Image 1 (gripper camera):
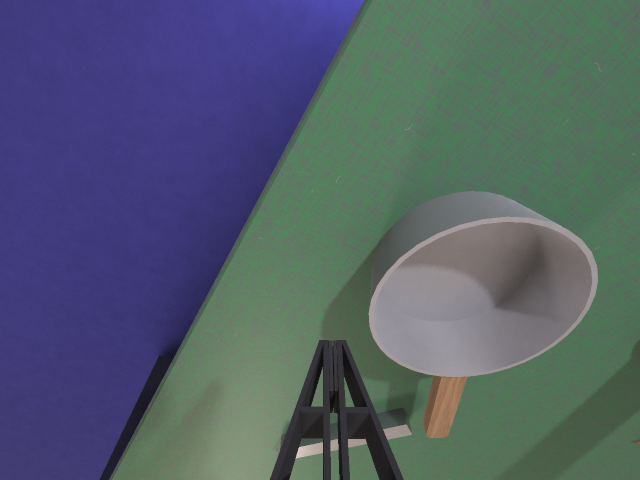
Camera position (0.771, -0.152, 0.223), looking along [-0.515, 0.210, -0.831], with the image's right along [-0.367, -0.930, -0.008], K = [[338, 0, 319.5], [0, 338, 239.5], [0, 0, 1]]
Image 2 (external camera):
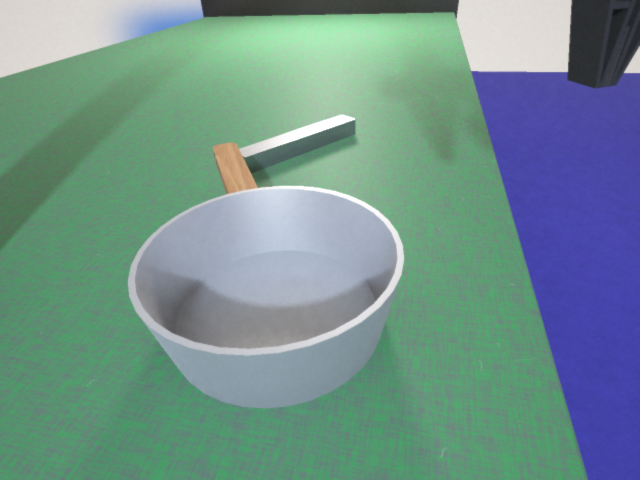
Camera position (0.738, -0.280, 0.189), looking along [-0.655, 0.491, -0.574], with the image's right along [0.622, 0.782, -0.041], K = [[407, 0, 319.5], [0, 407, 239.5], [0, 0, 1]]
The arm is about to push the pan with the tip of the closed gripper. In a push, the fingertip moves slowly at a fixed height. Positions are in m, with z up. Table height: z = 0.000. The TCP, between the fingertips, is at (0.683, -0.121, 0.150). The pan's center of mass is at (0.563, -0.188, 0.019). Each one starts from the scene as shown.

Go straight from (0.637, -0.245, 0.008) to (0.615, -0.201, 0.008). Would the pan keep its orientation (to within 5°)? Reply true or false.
false

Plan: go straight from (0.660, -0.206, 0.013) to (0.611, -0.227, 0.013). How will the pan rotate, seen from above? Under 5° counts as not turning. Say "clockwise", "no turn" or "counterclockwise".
clockwise

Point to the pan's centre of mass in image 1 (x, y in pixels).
(459, 286)
